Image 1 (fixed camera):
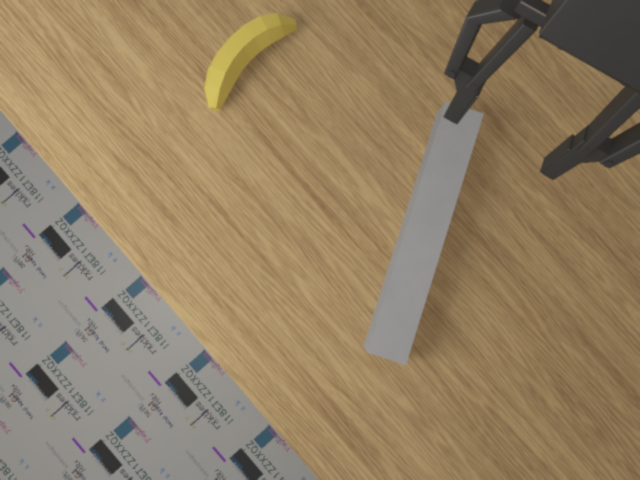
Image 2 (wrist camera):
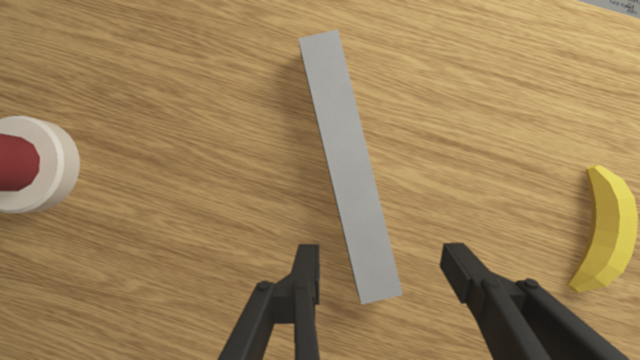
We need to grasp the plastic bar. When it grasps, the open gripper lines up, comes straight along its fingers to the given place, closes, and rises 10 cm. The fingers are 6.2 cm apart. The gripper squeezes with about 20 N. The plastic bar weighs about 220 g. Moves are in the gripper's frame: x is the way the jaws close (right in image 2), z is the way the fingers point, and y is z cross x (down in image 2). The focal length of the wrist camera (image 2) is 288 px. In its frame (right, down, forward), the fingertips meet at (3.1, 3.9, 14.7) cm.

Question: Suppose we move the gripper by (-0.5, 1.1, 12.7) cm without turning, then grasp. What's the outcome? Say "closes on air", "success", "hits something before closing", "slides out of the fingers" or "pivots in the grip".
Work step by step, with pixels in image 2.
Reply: Open fingertips: (314, 181) and (380, 180)
Their height above the table: 0.8 cm
Way in: clear.
The fingers overlap it by 2.6 cm from their tips.
Width at the pads: 4.0 cm
Once gripped, the pads press on it head-on.
Weight: about 220 g
Center of mass: (347, 165)
The pads can hold that.
Answer: success
